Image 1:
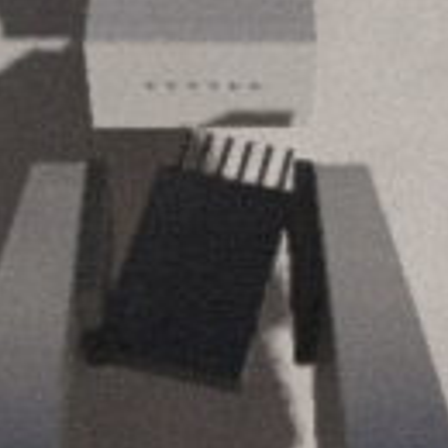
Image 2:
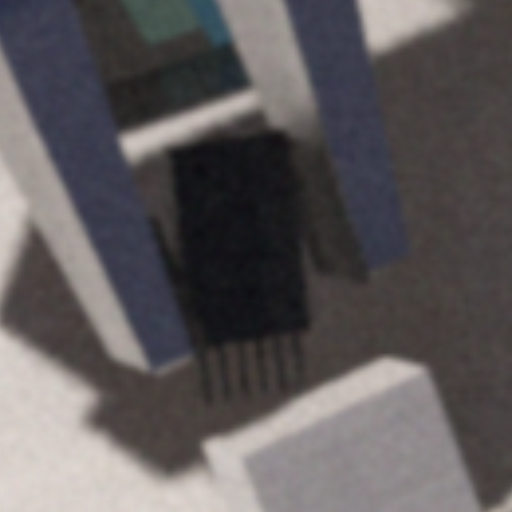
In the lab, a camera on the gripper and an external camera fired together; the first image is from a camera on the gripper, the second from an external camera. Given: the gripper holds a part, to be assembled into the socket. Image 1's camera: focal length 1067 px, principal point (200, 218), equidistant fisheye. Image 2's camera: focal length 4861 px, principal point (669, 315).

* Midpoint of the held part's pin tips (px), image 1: (240, 141)
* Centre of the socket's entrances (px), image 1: (201, 86)
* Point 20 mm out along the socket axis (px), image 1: (201, 217)
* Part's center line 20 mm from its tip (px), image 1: (199, 268)
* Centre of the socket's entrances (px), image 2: (314, 406)
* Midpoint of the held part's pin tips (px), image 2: (255, 395)
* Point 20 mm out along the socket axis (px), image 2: (259, 264)
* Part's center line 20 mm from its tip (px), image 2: (236, 243)
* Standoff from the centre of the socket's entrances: 2.9 mm
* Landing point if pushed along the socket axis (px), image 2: (263, 416)
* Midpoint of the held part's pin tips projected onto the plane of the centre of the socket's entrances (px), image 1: (239, 123)

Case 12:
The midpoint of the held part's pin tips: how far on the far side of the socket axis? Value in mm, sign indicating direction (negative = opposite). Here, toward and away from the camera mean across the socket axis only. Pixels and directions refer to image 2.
5.1

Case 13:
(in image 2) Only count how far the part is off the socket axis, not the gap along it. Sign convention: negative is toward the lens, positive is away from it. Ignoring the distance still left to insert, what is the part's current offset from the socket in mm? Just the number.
5.1

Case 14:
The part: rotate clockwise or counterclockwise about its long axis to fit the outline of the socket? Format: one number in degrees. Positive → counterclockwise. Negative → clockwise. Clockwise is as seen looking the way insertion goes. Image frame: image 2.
0

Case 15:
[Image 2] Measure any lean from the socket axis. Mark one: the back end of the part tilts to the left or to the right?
right

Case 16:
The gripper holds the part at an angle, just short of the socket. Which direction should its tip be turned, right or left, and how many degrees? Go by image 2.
Right, 14 degrees

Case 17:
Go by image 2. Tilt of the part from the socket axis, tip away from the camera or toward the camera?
Toward

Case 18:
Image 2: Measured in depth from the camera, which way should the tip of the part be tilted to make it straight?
Away from the camera

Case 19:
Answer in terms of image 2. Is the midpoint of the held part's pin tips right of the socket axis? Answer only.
No

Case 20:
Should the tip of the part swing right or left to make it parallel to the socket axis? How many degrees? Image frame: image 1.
15° left
